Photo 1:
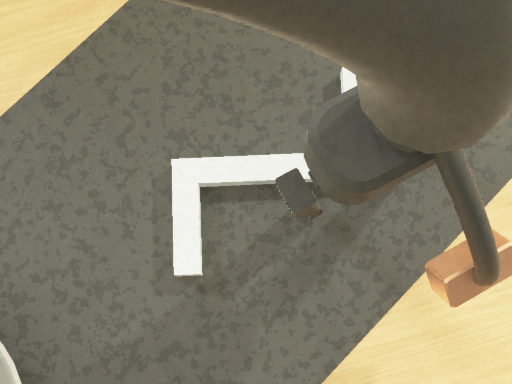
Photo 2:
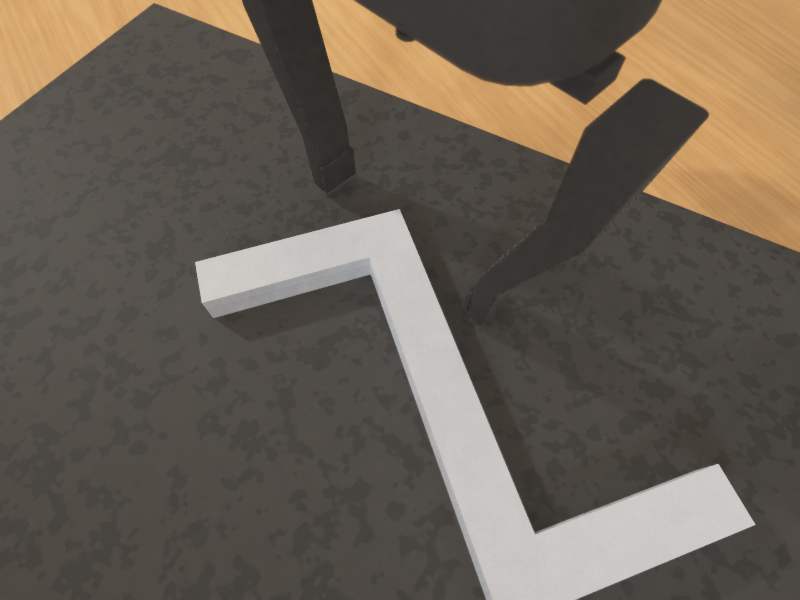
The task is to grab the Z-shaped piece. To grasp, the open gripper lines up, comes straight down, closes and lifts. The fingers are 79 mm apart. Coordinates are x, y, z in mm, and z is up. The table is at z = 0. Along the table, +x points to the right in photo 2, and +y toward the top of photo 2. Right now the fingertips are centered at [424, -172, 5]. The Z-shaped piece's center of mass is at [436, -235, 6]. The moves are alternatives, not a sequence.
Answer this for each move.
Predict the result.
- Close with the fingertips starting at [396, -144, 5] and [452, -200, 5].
It slips out as the fingers close.
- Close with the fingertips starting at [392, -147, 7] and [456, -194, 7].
It slips out as the fingers close.
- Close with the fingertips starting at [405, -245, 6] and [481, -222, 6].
It's held firmly, and lifts cleanly.
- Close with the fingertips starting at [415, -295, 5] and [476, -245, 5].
It's held firmly, and lifts cleanly.
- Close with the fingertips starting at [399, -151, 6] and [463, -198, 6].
It slips out as the fingers close.
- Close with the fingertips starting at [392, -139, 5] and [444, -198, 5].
It slips out as the fingers close.
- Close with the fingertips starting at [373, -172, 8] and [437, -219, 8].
A finger hits the Z-shaped piece on the way in.
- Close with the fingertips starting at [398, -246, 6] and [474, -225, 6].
It's held firmly, and lifts cleanly.
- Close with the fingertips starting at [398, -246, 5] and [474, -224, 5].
It's held firmly, and lifts cleanly.
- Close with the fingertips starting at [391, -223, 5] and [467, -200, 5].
It's held firmly, and lifts cleanly.
